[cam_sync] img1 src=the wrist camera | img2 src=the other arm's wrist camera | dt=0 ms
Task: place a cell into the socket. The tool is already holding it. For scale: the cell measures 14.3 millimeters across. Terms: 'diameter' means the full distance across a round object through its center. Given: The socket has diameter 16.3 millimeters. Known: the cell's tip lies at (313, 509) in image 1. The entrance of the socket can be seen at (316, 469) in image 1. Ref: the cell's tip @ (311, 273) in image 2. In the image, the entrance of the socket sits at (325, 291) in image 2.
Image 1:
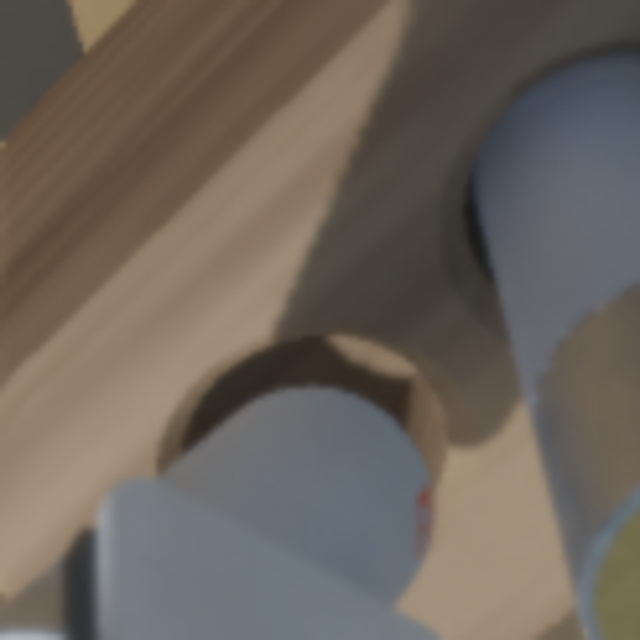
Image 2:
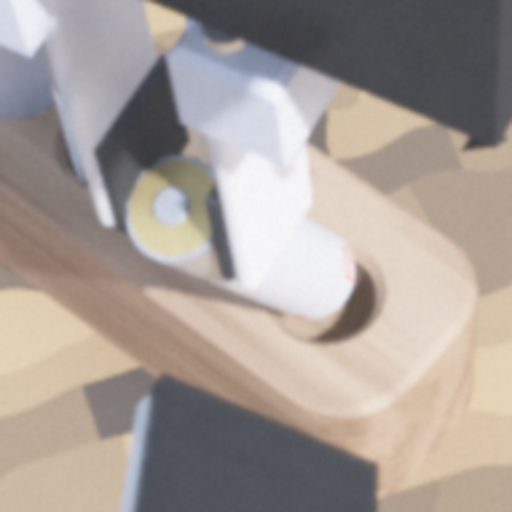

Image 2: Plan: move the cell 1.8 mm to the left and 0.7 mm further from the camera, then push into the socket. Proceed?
Not yet. That move goes the wrong way. Tilt the cell's rear end 20° to the right and 19° further from the camera, pivoting on its tip. Move the cell 1.8 mm to the right and 0.7 mm further from the camera. Then slide it straight in.
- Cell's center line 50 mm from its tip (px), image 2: (174, 207)
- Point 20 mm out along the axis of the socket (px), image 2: (318, 222)
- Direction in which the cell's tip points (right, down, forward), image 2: [0.32, 0.13, 0.94]
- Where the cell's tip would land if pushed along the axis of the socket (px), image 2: (314, 296)
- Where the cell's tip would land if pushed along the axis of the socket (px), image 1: (305, 443)
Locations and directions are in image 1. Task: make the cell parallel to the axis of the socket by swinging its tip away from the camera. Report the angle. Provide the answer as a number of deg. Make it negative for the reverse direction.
-23
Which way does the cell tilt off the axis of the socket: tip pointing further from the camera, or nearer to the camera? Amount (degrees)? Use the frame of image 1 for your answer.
Further, 23°
